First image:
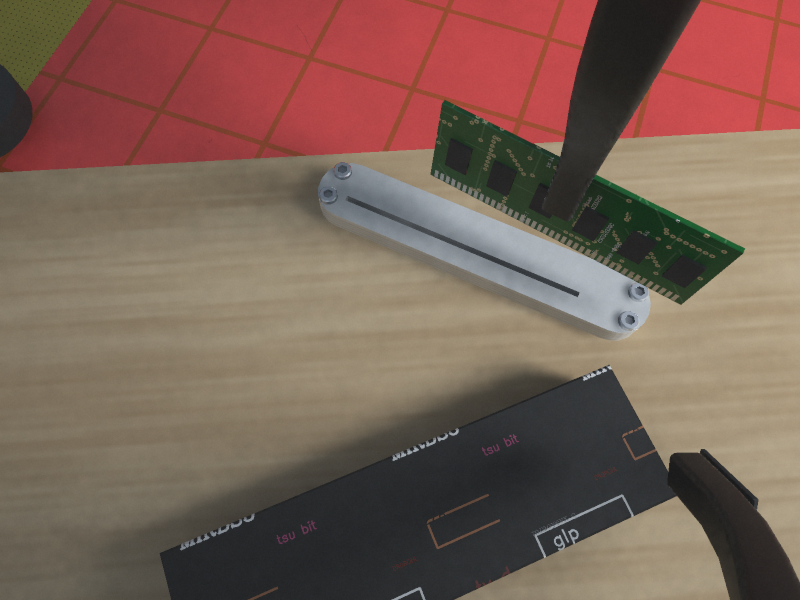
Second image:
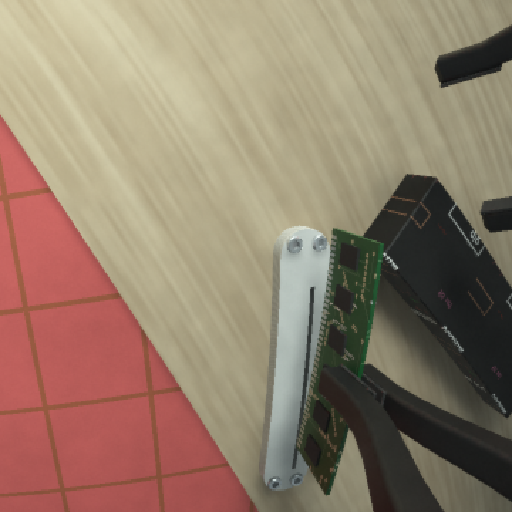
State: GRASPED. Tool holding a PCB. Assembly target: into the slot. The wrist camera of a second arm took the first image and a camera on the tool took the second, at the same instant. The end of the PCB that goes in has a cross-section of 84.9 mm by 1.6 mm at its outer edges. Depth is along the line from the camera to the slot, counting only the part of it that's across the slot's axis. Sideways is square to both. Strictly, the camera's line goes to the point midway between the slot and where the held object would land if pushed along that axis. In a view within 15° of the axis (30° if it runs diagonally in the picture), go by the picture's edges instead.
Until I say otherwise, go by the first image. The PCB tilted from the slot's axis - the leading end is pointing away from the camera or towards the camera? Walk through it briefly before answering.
Leading end at (552, 235)
10 mm back along its center line: (561, 219)
If it were straight, that would be at (560, 220)
The difference has a component of 1.2 px away from the camera
At about 2.97 px/mm, that's 1.2 / 2.97 = 0.4 mm
Its rear end leans asin(0.4 / 10) = 2° that way, so its leading end points towards the camera
Final answer: towards
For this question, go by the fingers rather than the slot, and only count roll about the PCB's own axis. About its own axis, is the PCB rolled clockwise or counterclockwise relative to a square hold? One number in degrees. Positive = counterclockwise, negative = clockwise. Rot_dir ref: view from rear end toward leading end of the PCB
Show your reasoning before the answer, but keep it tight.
Across its leading end, its midline runs from (437, 176) to (675, 299)
Square in the fingers, that would run from (435, 178) to (676, 297)
So it's rolled about 1° clockwise
Final answer: -1
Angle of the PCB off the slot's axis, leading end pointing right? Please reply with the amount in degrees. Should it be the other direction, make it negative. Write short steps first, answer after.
Leading end at (552, 235)
10 mm back along its center line: (561, 219)
If it were straight, that would be at (560, 220)
The difference has a component of 0.7 px right
At about 3.5 px/mm, that's 0.7 / 3.5 = 0.2 mm
Its rear end leans asin(0.2 / 10) = 1° that way, so its leading end points left
Final answer: -1
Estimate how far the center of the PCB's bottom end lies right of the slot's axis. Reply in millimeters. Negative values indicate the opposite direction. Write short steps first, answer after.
Leading end at (552, 235), slot at (459, 244)
Gap along the axis ≈ 19.2 mm
Pushed straight in, it lands at (538, 262)
Its miss has a component of 80.1 px right
Scale that way ≈ 2.99 px/mm
Offset = 80.1 / 2.99 = 26.8 mm
Final answer: 26.8
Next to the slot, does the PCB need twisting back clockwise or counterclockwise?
counterclockwise
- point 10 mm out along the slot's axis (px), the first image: (462, 231)
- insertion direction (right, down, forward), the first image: [-0.01, 0.37, 0.93]
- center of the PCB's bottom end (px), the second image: (318, 345)
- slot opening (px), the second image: (304, 385)
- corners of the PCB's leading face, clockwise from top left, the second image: (331, 233), (335, 233), (300, 441), (296, 442)
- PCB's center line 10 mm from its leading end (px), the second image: (329, 355)
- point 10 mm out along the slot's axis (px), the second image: (314, 396)
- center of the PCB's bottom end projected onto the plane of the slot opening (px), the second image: (298, 327)
